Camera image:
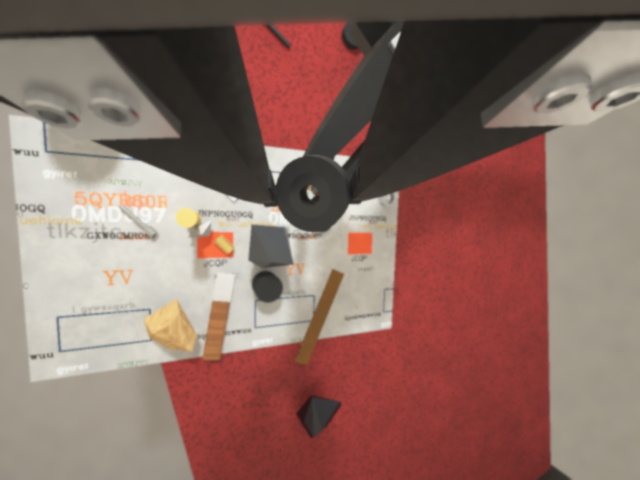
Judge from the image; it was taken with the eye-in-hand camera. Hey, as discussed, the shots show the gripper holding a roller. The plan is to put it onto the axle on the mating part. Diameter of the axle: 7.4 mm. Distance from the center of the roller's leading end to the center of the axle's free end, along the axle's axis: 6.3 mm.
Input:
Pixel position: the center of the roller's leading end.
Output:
[316, 192]
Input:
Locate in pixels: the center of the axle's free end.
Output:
[317, 189]
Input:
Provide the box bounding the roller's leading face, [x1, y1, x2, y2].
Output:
[284, 155, 351, 225]
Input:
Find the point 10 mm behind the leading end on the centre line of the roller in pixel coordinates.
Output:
[309, 195]
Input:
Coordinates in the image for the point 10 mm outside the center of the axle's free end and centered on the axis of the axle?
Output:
[319, 191]
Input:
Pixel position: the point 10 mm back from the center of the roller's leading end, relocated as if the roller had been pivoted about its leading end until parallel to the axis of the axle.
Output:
[317, 195]
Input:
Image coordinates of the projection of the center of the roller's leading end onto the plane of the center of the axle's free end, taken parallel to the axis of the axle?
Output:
[315, 190]
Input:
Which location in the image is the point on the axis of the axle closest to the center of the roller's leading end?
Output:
[318, 190]
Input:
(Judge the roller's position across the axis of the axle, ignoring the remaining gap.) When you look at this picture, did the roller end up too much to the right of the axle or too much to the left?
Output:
left
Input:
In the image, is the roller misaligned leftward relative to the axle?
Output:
Yes
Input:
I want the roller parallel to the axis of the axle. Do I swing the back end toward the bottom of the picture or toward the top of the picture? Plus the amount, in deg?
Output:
Up, 1.8 degrees
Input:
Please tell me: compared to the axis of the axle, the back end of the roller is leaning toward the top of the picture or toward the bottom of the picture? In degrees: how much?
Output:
Down, 1.8 degrees
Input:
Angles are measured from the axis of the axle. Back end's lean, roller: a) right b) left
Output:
b
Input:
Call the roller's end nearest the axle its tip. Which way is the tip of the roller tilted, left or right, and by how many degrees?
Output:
Right, 21.2 degrees
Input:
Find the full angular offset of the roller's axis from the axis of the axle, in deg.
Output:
21.3 degrees
